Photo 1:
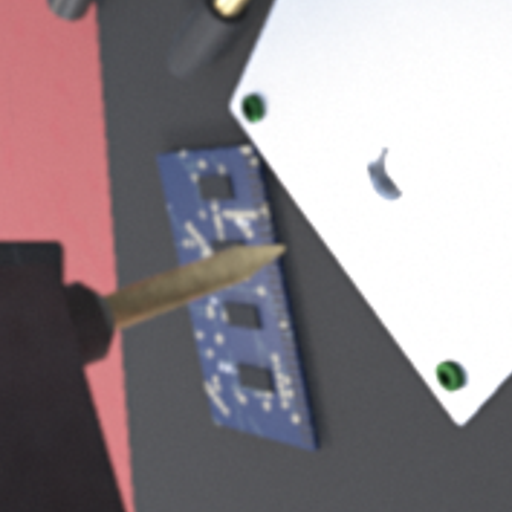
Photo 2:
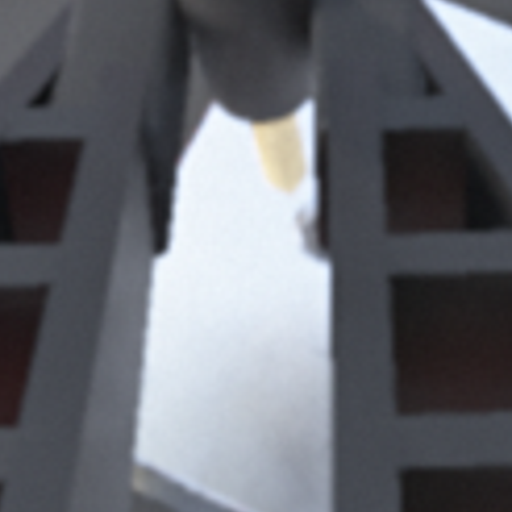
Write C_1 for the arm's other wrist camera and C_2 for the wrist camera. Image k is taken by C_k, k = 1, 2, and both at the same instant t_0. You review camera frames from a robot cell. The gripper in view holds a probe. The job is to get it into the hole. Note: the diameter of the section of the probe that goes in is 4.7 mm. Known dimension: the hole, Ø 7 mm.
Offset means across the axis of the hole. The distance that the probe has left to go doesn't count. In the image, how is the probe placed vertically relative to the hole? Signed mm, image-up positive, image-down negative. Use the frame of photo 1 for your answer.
-5.5 mm
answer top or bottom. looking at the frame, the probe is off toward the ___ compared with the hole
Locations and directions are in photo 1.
bottom
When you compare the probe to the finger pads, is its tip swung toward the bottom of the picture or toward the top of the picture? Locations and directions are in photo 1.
up
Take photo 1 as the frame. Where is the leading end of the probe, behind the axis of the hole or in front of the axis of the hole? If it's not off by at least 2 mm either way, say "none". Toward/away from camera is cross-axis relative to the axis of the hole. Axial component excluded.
none
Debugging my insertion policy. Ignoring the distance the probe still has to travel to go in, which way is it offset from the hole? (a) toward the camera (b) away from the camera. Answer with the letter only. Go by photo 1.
a
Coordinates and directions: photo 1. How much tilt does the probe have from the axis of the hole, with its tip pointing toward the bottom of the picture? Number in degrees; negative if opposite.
-2
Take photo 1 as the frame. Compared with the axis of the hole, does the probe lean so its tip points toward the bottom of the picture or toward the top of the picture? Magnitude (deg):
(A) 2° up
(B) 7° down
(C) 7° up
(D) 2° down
A
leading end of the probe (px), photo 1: (282, 247)
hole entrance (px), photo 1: (385, 174)
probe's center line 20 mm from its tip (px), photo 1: (158, 294)
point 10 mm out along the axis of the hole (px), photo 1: (332, 190)
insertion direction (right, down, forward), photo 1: [0.86, -0.25, 0.44]
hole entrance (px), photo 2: (330, 227)
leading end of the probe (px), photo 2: (290, 194)
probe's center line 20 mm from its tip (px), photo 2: (273, 116)
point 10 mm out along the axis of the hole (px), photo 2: (328, 195)
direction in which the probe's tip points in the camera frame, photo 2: [0.04, 0.52, 0.85]
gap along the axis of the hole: 21.7 mm
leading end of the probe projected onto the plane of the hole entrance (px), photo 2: (298, 264)
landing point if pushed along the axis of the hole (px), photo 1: (403, 208)
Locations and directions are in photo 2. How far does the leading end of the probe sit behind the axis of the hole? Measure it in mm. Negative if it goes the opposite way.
-4.0
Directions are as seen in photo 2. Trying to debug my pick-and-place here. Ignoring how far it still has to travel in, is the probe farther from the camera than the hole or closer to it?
Closer
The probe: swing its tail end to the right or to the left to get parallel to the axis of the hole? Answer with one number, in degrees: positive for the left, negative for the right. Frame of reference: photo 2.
-2
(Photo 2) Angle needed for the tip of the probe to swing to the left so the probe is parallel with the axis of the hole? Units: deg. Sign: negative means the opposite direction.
2
